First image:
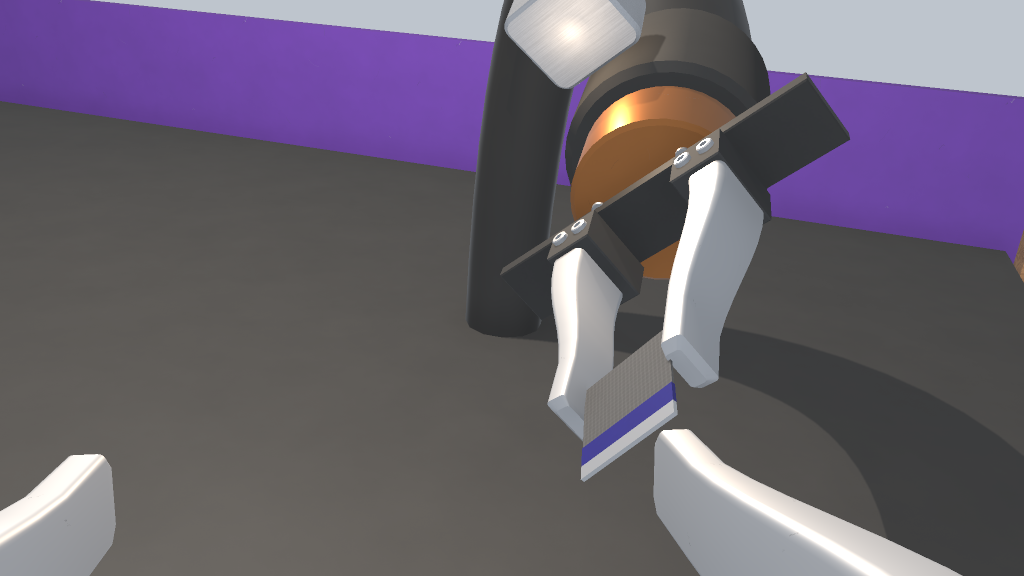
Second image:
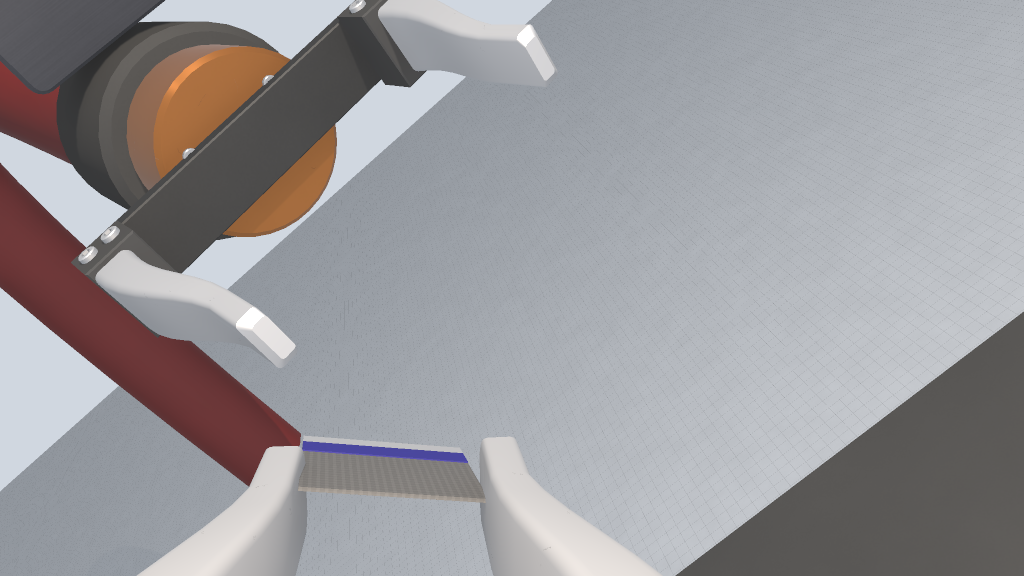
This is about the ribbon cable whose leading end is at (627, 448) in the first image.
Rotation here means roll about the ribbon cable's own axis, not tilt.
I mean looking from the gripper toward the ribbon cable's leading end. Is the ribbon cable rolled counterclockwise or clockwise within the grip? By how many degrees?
clockwise, 8 degrees
